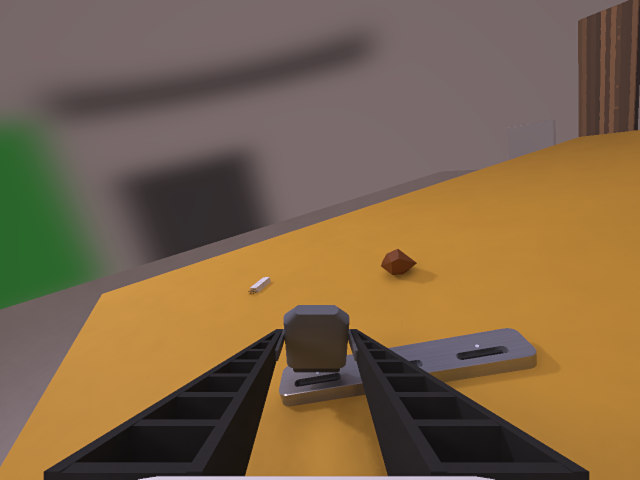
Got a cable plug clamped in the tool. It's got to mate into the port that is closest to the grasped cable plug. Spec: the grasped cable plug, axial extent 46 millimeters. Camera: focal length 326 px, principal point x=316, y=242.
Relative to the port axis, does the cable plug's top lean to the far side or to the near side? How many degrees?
Near side, 19.7 deg
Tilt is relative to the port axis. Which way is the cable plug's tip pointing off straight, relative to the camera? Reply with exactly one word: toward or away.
away
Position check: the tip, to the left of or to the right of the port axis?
Right
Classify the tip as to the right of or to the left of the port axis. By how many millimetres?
Right, 1.0 mm
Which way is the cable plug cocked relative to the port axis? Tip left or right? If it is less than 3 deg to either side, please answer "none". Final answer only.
Left
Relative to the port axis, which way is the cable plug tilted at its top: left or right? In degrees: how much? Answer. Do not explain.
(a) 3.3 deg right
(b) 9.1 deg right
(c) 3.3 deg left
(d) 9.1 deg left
b
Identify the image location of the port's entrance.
x=317, y=379
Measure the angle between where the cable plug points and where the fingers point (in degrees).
56.3 deg
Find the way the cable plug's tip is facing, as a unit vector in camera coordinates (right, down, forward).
[0.00, 0.83, 0.55]
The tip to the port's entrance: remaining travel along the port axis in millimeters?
6.2 mm
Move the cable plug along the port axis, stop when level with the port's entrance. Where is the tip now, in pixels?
x=318, y=377
